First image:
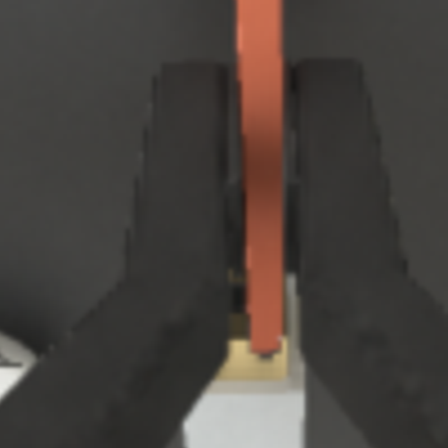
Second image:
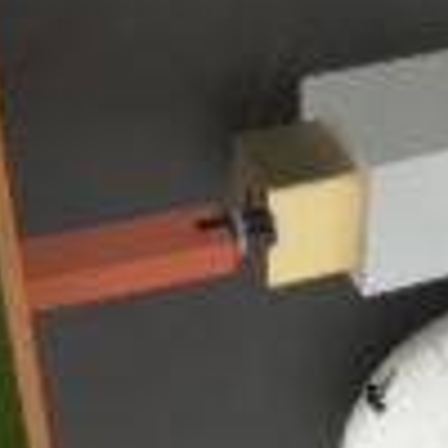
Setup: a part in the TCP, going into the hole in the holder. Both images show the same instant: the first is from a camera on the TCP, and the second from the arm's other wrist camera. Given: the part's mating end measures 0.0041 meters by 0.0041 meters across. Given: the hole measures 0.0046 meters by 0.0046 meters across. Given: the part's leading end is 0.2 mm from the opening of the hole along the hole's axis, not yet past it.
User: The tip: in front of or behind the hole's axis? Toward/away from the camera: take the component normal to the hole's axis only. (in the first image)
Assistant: in front

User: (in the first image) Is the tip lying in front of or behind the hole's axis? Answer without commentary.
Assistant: in front

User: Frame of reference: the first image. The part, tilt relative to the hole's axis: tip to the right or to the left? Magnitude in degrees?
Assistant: 0.0 degrees

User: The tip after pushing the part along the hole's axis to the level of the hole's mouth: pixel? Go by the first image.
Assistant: (265, 348)

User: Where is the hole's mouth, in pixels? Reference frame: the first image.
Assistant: (239, 298)

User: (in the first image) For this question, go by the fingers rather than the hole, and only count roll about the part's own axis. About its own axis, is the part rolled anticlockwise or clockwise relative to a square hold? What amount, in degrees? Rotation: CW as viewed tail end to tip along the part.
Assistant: Unclear from this view: somewhere between 31.0 degrees clockwise and 10.0 degrees anticlockwise. A closer look or another angle would help.

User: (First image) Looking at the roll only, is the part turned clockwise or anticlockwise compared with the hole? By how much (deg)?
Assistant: Can't tell exactly from this view: somewhere between 14.0 degrees clockwise and 28.0 degrees anticlockwise. I'd look again from closer, or from another side.

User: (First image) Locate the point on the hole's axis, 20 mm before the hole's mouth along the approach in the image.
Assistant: (234, 203)

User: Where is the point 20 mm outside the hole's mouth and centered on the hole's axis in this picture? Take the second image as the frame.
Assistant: (75, 245)

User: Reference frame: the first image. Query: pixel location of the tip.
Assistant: (265, 347)

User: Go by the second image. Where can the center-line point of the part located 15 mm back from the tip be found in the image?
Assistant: (132, 255)

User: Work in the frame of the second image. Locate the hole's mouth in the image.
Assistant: (250, 210)

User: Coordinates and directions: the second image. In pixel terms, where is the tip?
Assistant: (271, 226)

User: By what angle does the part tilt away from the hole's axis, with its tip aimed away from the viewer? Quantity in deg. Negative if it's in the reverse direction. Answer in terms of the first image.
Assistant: 0.0

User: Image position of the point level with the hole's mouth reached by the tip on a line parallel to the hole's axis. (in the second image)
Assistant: (273, 226)

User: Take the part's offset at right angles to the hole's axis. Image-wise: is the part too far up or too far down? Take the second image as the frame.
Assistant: Too far down

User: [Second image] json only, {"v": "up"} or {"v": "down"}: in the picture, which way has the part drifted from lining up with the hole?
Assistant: {"v": "down"}
